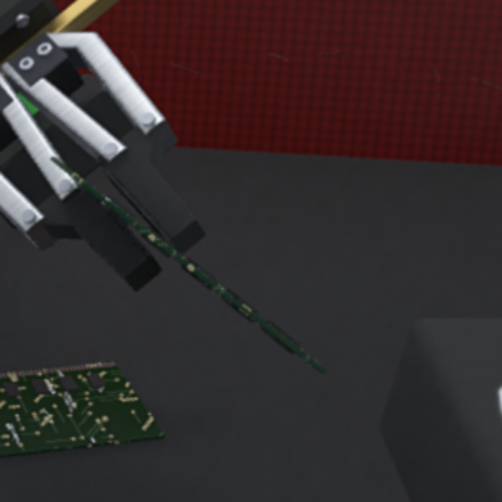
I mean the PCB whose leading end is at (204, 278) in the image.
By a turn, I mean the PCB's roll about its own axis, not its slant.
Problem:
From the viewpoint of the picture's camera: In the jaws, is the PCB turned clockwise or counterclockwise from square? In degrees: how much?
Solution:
13 degrees counterclockwise

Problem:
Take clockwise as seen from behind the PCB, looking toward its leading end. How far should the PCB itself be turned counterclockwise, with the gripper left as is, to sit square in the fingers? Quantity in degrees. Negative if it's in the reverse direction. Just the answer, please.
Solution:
13

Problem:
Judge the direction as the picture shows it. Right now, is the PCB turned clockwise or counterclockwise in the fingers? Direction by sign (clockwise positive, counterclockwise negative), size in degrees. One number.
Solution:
-13

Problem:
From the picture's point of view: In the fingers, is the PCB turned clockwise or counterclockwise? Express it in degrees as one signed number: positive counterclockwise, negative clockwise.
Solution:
13
